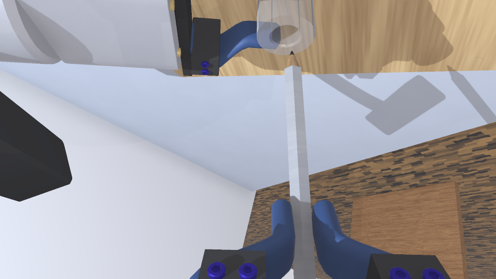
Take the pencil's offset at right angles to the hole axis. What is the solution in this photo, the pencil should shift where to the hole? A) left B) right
A

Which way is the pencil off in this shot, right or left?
It's off to the right.

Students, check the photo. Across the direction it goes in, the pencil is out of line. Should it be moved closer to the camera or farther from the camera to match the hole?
Farther

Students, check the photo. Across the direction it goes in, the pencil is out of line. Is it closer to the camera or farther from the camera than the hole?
Closer
